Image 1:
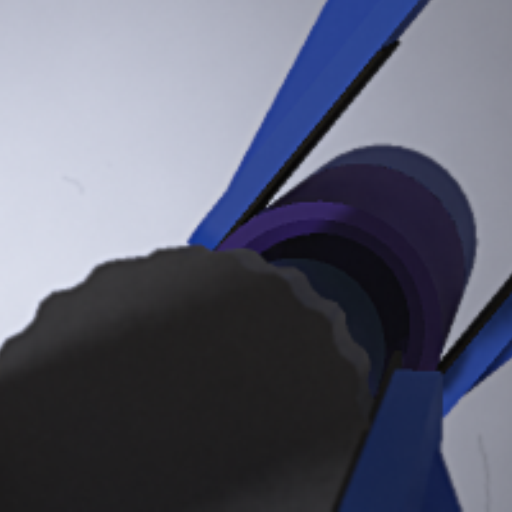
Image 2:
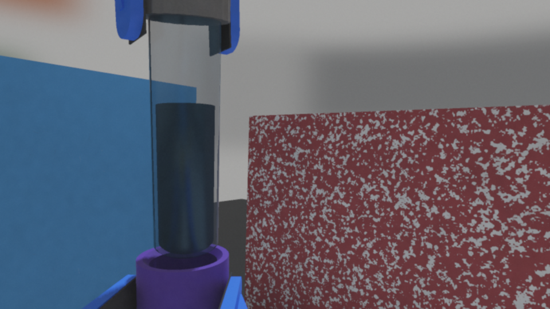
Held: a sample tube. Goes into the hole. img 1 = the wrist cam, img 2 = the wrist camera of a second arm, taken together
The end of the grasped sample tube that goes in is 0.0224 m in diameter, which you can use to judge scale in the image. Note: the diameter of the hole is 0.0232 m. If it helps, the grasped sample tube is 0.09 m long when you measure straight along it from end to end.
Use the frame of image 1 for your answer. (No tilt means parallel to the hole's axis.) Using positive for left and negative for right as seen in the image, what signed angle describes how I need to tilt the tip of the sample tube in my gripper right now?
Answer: -4°
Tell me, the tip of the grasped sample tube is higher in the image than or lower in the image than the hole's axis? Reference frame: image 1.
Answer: lower
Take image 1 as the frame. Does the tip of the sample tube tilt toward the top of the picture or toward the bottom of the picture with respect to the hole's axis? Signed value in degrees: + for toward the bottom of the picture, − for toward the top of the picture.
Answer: 8
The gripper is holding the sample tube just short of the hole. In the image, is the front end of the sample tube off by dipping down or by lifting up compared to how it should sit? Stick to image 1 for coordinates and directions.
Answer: down
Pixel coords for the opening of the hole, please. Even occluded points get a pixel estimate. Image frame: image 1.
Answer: [314, 331]
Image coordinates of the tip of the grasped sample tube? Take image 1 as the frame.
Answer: [292, 352]
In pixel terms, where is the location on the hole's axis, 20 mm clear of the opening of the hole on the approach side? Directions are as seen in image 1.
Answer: [286, 369]
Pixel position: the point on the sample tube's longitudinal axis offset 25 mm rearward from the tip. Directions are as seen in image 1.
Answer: [270, 371]
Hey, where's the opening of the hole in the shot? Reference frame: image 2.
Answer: [183, 255]
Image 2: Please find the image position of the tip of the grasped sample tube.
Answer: [186, 245]
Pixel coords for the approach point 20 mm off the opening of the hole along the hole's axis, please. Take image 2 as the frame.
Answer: [183, 199]
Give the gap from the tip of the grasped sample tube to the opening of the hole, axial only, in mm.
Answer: 2.9
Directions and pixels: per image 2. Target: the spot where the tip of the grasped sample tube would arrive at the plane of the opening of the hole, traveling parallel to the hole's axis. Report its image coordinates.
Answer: [186, 252]
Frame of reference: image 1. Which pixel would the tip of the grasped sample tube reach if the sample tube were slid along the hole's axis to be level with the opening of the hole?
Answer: [296, 347]
